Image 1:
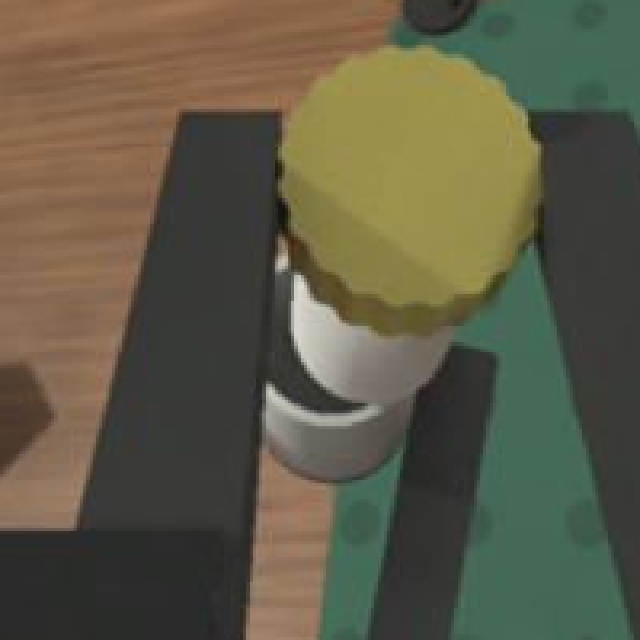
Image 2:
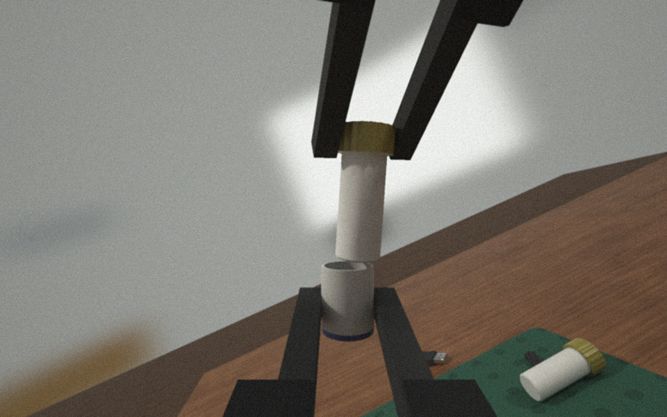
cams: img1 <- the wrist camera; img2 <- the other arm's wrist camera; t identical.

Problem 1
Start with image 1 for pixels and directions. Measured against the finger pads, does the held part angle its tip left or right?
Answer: Left

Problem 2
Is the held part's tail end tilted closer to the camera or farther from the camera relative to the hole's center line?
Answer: Closer

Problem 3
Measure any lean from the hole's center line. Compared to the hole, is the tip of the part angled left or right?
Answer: Left.

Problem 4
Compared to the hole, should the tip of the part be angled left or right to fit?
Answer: Right.

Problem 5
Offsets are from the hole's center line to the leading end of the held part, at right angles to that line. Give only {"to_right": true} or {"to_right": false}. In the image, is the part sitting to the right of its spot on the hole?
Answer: {"to_right": true}

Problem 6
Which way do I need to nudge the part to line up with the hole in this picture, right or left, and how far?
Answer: Left, 4.9 mm
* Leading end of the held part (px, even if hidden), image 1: x=371, y=321
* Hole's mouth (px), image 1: x=332, y=329
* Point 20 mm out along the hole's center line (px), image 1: x=331, y=274
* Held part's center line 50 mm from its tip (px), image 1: x=404, y=197
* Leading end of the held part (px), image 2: x=357, y=257
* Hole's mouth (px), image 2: x=347, y=265
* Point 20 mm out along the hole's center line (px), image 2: x=346, y=220
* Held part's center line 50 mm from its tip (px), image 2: x=364, y=145
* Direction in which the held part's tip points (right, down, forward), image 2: [-0.06, 0.99, 0.09]
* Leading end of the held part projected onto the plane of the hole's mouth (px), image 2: x=357, y=264
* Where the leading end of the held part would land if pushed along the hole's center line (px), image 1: x=370, y=329

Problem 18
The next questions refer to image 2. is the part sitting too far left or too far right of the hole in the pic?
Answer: too far right

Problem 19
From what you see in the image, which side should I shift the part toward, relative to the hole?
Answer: The left

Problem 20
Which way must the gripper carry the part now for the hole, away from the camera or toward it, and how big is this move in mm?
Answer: Toward the camera, 1.5 mm.

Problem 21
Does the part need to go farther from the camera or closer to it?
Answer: Closer to the camera, by 1.5 mm.
